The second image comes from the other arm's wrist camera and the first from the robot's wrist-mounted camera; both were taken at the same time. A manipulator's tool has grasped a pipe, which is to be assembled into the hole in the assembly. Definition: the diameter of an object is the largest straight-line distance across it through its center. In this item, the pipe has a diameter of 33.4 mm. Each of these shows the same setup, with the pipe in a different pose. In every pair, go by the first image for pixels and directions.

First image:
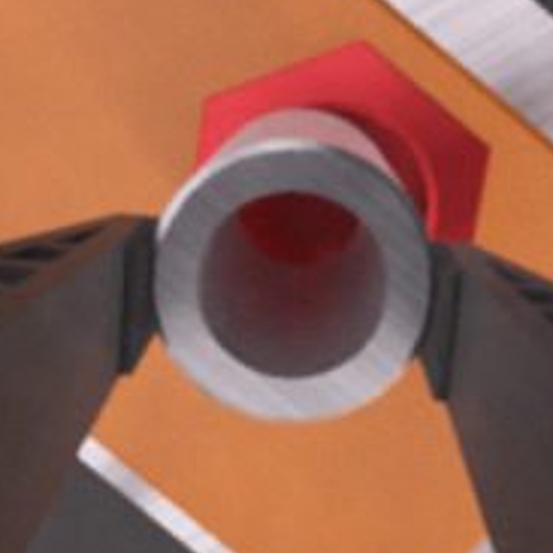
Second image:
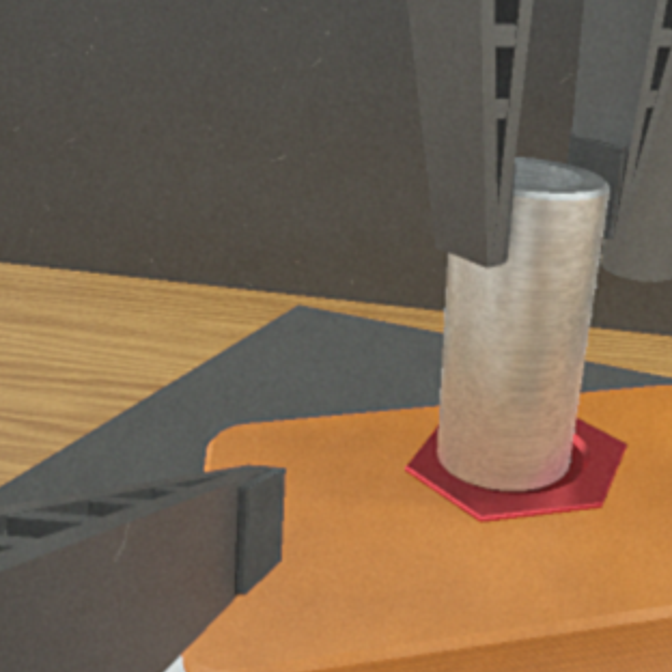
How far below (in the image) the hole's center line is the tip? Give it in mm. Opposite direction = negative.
-0.4
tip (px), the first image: (299, 204)

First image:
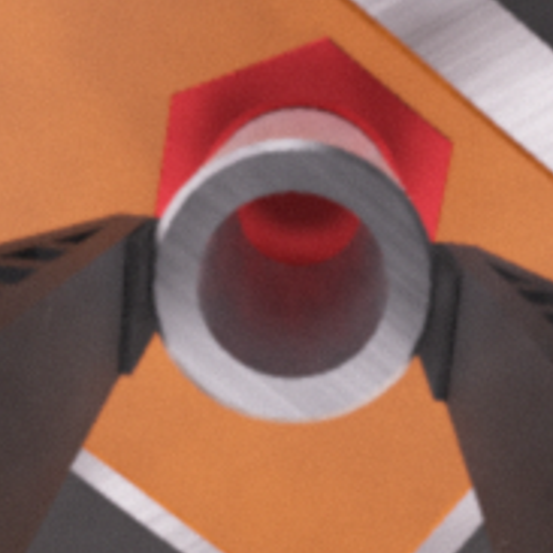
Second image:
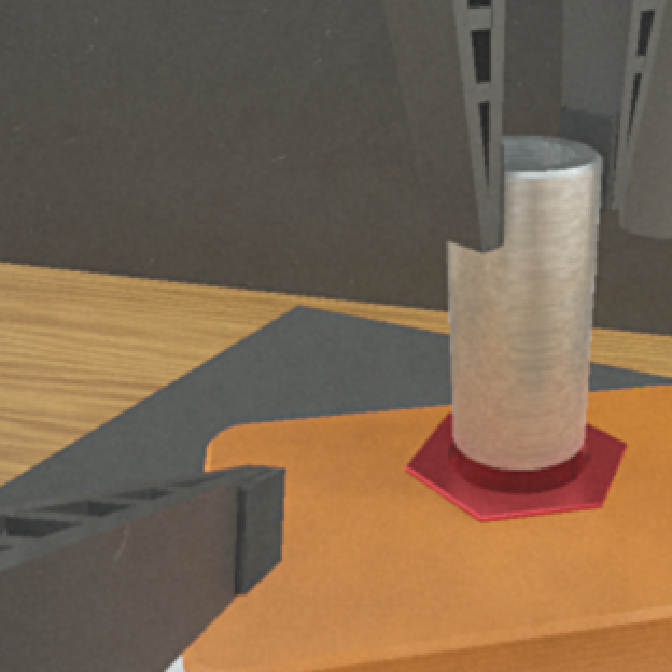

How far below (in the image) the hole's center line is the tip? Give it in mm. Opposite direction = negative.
0.0
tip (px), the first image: (299, 204)

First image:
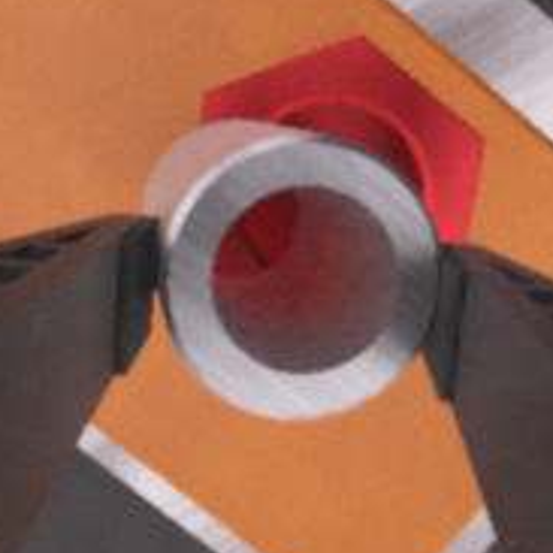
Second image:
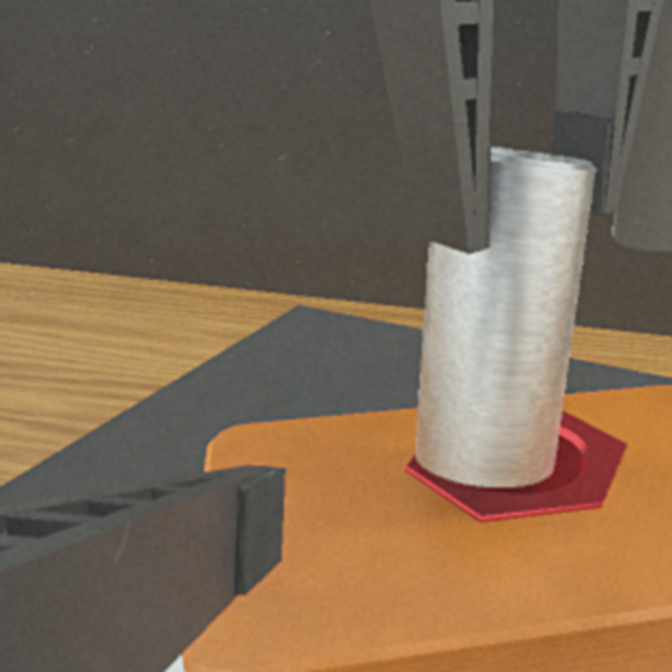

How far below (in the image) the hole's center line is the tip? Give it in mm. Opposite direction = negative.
+2.4
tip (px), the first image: (238, 215)

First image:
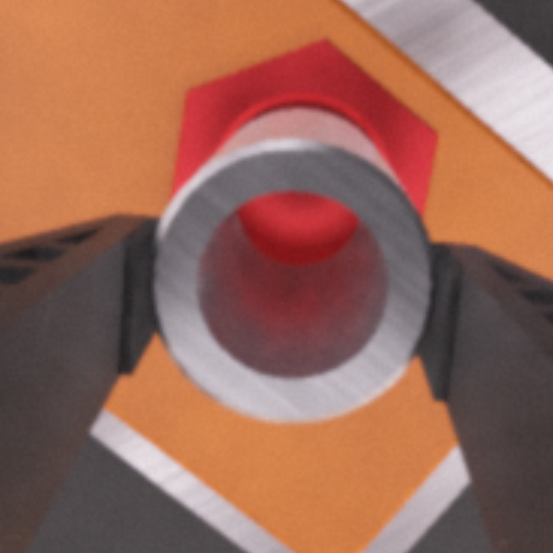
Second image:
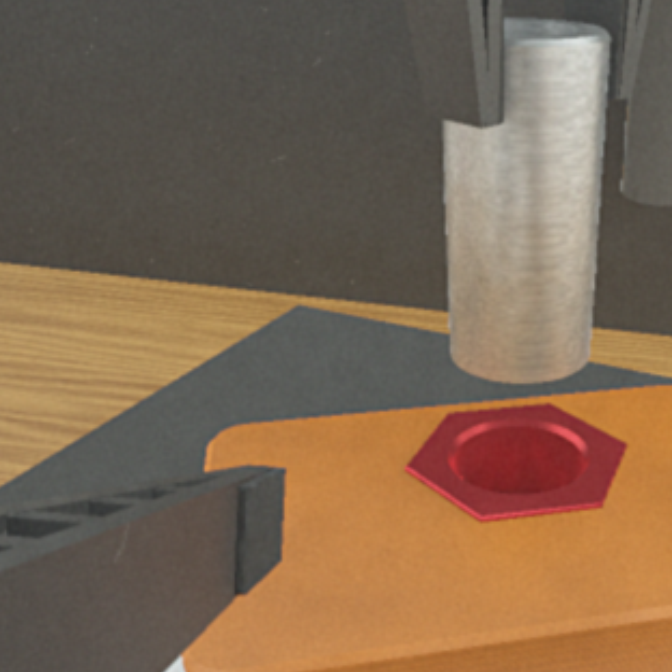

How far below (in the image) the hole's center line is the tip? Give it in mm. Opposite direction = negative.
0.0
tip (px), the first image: (299, 204)
